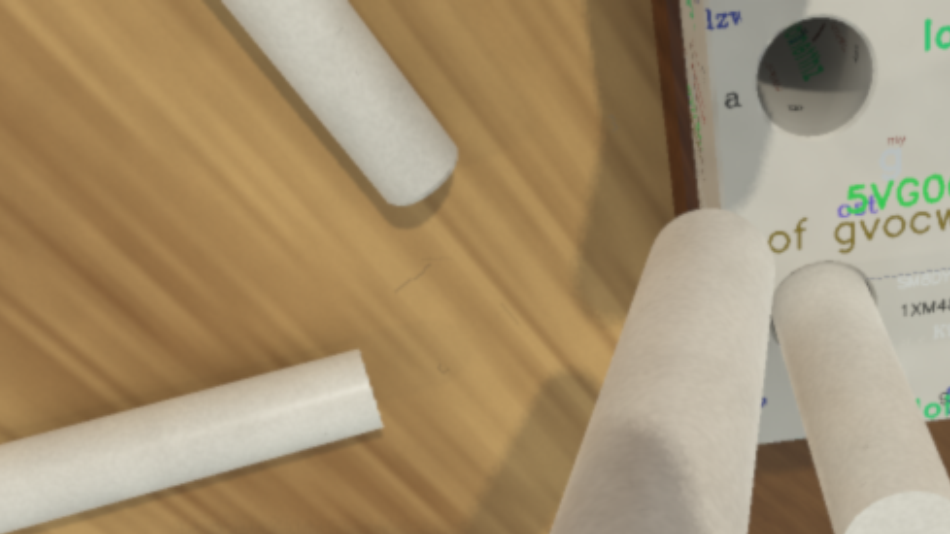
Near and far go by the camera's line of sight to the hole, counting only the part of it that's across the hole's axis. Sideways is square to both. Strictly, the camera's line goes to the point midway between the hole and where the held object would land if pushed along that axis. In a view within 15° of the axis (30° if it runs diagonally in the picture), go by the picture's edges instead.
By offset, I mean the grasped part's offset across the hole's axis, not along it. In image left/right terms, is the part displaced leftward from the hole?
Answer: Yes
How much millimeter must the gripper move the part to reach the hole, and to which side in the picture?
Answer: 19 mm to the right
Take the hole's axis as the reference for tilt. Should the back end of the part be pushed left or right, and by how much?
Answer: Right, 8°
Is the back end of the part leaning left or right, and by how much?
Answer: Left, 8°
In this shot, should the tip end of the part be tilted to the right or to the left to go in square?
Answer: It should be tilted to the left.
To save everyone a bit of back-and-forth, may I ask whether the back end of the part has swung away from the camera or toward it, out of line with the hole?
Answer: Toward
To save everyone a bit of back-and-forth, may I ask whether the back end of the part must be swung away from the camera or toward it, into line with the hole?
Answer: Away
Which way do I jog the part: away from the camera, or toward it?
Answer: toward
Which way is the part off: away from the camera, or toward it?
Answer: away
